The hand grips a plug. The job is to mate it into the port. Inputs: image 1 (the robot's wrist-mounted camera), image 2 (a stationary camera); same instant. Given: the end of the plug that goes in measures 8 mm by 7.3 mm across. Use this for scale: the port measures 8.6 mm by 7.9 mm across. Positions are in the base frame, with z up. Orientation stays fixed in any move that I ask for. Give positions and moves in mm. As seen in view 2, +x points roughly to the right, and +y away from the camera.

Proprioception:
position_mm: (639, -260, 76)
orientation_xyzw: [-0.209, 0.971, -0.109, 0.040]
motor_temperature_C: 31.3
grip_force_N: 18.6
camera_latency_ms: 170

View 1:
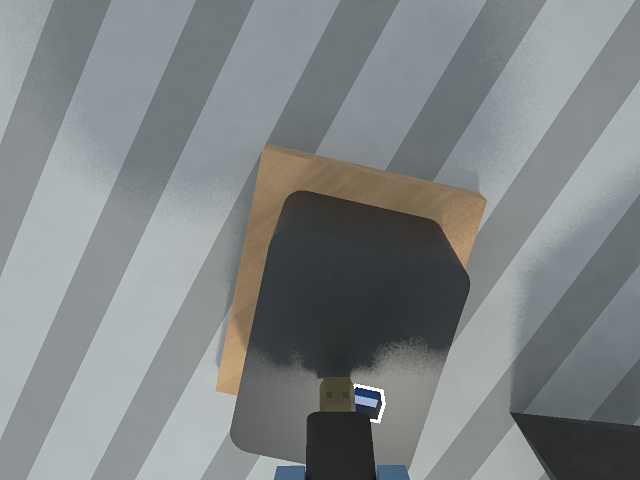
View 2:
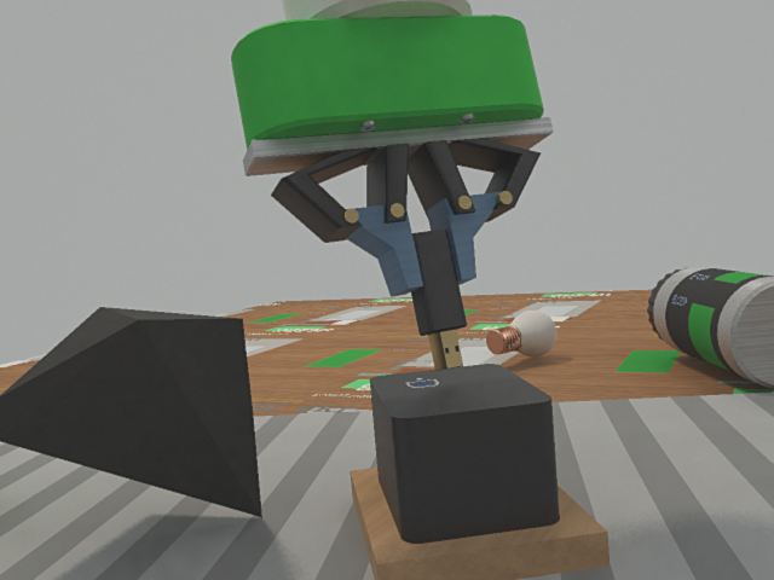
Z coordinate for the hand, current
76
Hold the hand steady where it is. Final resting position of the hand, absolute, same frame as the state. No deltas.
(639, -260, 76)
